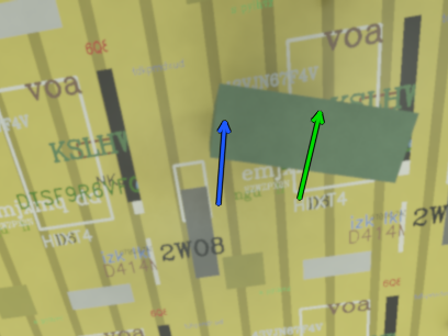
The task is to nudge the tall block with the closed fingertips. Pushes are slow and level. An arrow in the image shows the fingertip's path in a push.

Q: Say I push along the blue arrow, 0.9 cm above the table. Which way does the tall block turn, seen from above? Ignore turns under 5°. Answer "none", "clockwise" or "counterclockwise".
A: clockwise

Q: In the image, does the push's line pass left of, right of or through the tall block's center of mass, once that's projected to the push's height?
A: Left of it

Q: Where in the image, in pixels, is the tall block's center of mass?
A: (280, 134)

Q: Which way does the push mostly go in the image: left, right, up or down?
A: up

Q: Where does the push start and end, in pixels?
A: From (218, 203) to (224, 122)
